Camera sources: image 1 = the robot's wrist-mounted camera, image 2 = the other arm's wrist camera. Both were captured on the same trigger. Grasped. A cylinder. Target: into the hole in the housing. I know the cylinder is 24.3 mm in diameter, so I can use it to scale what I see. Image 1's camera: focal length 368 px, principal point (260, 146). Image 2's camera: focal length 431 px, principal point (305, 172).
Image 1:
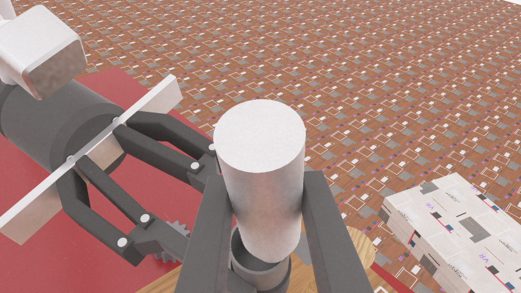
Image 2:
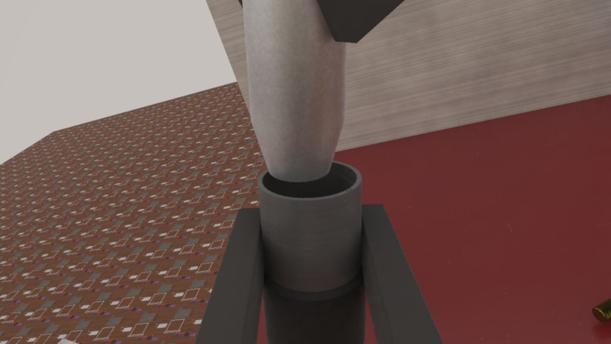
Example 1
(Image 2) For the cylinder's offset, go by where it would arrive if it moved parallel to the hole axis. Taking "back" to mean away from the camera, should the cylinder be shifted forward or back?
forward

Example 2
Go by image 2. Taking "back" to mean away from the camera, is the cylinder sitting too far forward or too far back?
too far back

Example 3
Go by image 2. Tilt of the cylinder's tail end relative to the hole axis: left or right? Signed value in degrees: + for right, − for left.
1

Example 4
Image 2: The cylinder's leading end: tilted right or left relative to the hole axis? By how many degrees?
1 degree left

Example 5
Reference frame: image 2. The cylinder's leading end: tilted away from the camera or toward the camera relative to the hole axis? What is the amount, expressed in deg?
2 degrees away

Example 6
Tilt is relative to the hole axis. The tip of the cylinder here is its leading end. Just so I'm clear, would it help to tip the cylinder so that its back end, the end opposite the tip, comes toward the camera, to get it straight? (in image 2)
No
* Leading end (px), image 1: (272, 244)
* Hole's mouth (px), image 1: (259, 242)
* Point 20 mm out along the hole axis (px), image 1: (257, 223)
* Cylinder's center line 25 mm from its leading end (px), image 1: (269, 219)
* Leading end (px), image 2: (299, 169)
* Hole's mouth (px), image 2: (309, 177)
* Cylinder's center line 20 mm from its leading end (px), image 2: (297, 96)
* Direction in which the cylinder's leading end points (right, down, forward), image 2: [0.02, 0.91, 0.41]
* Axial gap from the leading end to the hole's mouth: 0 mm
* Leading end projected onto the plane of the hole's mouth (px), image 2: (299, 170)
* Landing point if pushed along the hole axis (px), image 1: (272, 244)

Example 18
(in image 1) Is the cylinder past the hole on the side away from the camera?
No
